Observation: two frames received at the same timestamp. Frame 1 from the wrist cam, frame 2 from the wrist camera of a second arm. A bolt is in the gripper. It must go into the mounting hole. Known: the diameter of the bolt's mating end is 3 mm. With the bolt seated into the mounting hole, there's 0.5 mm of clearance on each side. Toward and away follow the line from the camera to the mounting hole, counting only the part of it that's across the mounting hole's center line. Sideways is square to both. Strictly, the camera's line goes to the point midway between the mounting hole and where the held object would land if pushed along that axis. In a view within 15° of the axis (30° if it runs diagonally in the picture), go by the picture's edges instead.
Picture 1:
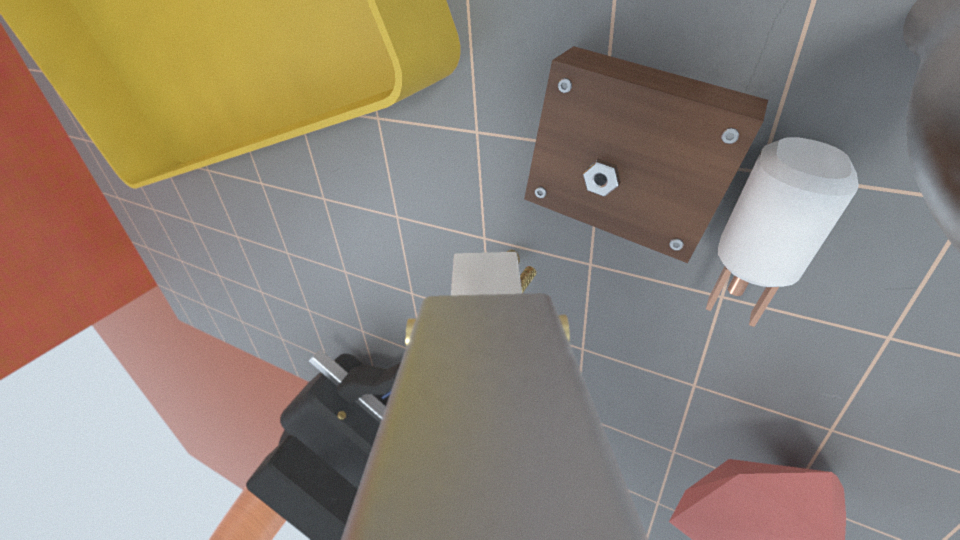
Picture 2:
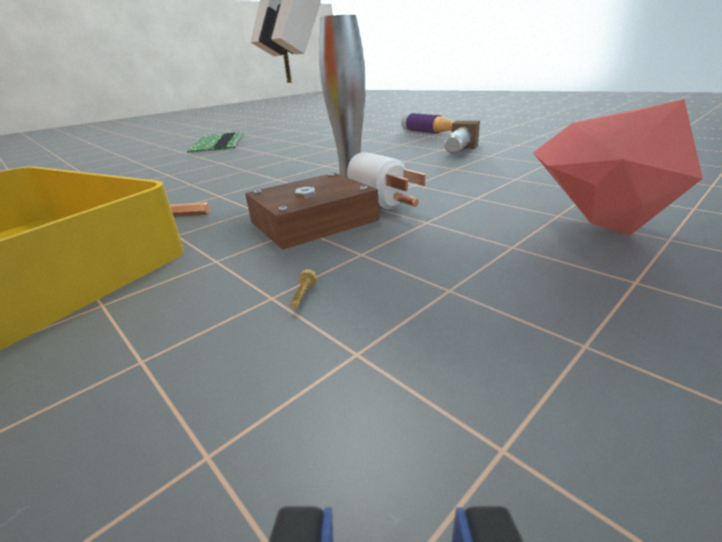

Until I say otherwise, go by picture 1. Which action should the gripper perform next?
It's lined up and straight, so slide it straight in.

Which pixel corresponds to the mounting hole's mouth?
[599, 180]

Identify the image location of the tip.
[531, 271]

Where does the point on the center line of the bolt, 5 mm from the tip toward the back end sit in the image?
[521, 283]

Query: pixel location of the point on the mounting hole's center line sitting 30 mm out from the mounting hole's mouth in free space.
[563, 228]

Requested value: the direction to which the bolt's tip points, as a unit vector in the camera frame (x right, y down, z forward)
[0.48, -0.55, 0.68]

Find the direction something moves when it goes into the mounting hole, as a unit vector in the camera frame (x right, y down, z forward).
[0.48, -0.55, 0.68]

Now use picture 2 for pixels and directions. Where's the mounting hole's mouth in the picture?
[304, 189]

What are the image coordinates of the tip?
[289, 83]

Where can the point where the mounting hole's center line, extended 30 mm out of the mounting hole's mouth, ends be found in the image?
[296, 129]

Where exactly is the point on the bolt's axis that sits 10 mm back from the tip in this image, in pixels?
[286, 58]

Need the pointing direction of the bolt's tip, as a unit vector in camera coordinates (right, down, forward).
[0.07, 0.87, 0.48]

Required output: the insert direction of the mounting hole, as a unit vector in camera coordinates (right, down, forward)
[0.06, 0.87, 0.48]

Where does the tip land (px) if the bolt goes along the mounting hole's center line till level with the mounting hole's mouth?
[304, 189]

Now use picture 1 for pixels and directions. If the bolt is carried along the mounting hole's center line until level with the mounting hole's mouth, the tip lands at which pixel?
[598, 180]
